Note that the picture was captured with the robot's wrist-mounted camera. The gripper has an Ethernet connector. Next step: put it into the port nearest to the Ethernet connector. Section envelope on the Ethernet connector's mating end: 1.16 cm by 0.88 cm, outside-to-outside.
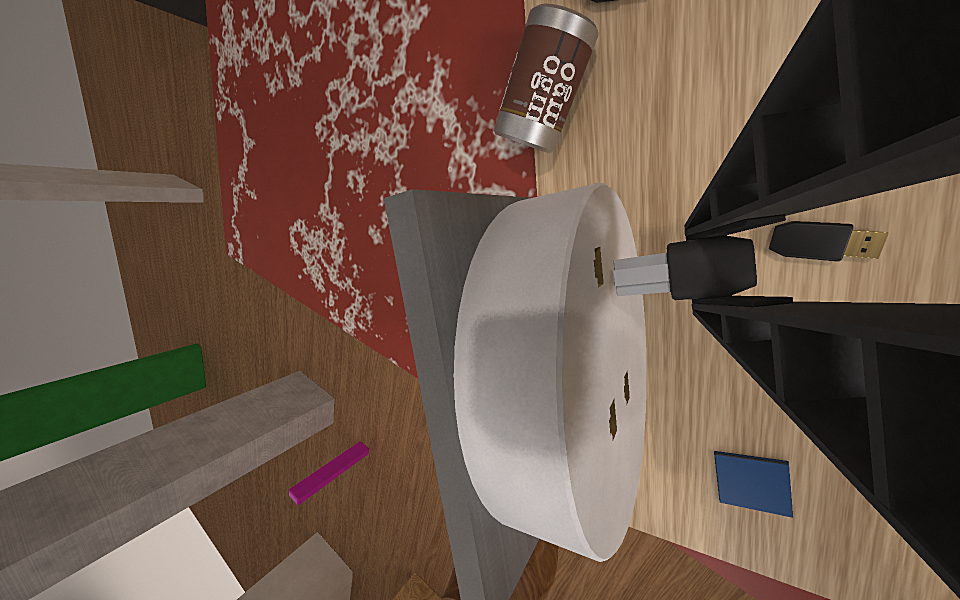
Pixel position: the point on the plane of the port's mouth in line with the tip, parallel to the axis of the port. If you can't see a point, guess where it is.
[603, 279]
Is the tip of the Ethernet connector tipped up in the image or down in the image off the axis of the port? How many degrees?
3 degrees down
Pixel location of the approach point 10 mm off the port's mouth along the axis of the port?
[633, 263]
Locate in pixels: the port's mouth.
[599, 266]
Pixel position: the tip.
[617, 278]
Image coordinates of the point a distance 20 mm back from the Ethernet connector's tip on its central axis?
[689, 269]
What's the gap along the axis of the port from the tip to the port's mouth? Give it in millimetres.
4.1 mm
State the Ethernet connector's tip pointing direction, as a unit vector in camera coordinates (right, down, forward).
[-0.82, 0.08, 0.56]
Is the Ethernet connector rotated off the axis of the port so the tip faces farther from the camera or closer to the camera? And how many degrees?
1 degree closer
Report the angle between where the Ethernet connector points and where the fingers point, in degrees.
61
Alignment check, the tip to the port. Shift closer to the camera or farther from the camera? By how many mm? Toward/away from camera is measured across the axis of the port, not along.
5.2 mm closer
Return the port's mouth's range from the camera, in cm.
11.6 cm
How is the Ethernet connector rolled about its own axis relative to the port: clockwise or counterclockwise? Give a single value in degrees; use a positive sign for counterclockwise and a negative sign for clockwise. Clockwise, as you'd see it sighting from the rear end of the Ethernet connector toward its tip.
-8
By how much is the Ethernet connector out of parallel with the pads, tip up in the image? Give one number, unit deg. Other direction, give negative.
0
